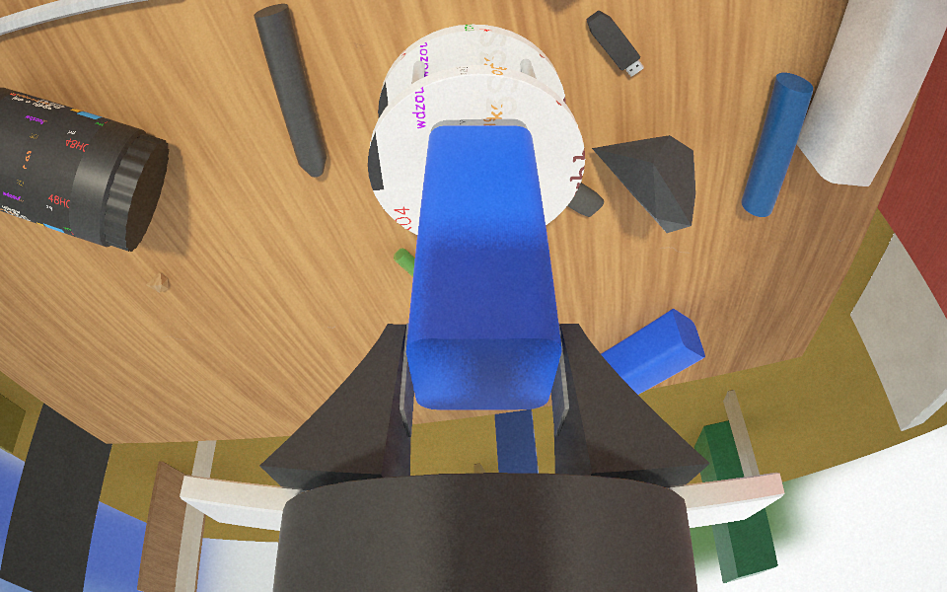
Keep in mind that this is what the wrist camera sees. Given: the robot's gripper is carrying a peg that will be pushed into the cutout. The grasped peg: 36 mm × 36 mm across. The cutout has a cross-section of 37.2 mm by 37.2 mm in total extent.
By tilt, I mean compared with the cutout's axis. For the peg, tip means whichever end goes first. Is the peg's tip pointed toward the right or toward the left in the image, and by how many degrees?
Toward the right, 3°

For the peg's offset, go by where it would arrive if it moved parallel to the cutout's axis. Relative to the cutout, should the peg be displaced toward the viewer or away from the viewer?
Away from the viewer

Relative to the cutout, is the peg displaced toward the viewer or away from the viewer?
Toward the viewer
